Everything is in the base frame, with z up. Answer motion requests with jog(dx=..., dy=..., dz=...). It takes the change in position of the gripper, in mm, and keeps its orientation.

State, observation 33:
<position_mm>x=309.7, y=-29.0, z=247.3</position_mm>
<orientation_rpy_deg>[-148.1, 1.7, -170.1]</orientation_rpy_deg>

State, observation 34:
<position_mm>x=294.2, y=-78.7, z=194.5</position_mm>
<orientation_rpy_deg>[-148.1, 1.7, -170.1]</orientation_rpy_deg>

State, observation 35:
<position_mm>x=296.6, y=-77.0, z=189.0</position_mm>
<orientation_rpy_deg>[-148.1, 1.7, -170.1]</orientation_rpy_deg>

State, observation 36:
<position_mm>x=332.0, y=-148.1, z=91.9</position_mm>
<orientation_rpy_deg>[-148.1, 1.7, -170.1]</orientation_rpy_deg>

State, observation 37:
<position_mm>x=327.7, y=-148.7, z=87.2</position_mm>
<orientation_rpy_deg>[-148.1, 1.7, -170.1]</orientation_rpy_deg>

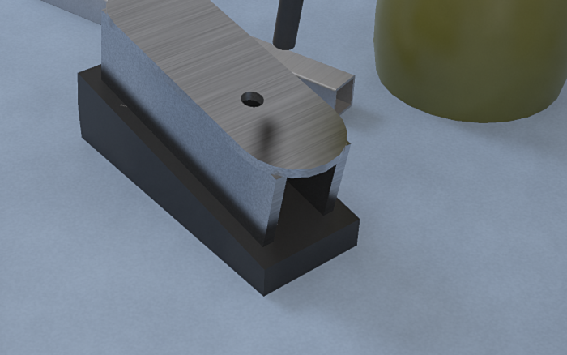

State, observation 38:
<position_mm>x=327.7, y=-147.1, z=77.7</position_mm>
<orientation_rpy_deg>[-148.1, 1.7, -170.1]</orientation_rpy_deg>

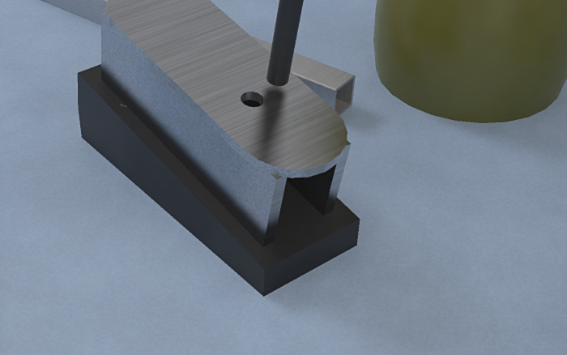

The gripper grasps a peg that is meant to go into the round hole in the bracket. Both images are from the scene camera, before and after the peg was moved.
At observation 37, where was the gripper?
x=327.7, y=-148.7, z=87.2
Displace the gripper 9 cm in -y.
jog(dx=0.0, dy=-90.0, dz=0.0)
